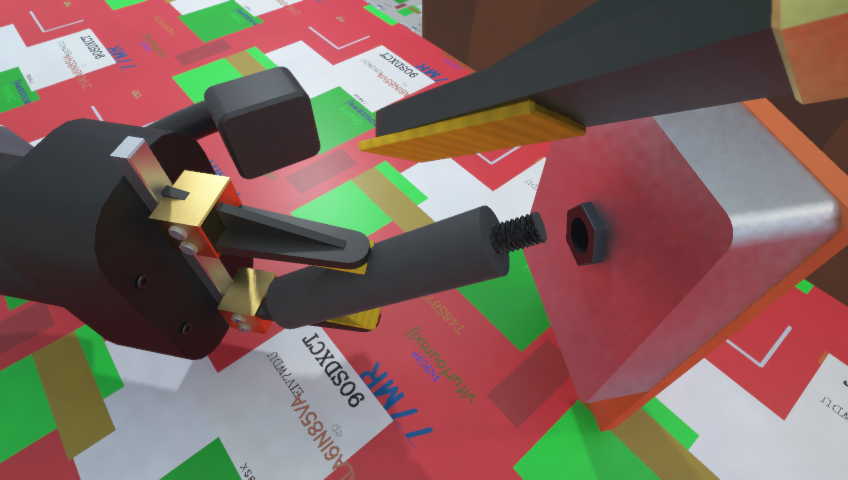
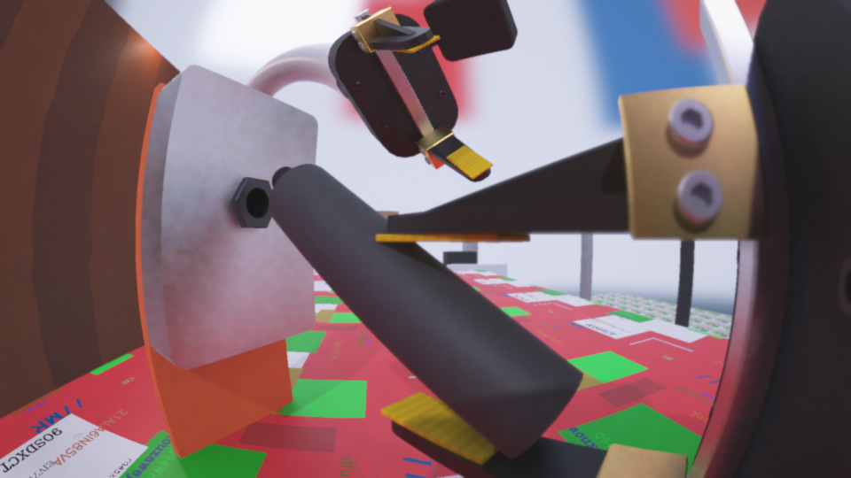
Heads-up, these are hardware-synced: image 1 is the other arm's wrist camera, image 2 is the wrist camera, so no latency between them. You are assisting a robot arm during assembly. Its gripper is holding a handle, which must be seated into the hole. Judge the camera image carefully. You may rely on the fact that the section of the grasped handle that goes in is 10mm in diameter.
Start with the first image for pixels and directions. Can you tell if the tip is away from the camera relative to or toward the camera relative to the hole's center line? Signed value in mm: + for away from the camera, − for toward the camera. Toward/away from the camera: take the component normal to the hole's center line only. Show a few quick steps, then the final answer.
The first image: tip at (541, 226), hole at (579, 235)
The second image: tip at (283, 178), hole at (257, 203)
Let g be the gap along the axis, d the offset away from the first image's camera, and s the offset downward in the first image
s ≈ -4.3 mm
In the first image it looks 10.1 mm out along the axis: 0.9 g + 0.43 d + 0.01 s = 10.1
In the second image it looks 9.9 mm out along the axis: 0.62 g - 0.56 d + 0.55 s = 9.9
Solving: g = 14.2 mm, d = -6.2 mm
=> -6.2
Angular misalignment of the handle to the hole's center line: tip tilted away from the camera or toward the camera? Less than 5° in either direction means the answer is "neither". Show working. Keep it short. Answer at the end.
If it were straight, the handle would be seen about 69° from end-on
It's seen about 102° from end-on
Its rear end leans 102 - 69 = 33° away from the camera, so its tip points toward the camera
=> toward
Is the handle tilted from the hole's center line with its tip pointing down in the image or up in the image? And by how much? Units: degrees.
up, 8°
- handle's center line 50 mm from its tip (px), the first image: (400, 268)
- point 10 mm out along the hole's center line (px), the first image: (548, 239)
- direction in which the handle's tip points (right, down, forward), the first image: [0.86, -0.27, -0.44]
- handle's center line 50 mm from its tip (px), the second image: (366, 261)
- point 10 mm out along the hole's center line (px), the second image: (274, 201)
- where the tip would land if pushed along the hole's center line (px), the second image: (259, 183)
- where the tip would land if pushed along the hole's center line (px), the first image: (586, 220)
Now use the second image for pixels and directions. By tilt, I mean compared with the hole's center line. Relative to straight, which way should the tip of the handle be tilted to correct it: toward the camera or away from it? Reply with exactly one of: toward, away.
toward
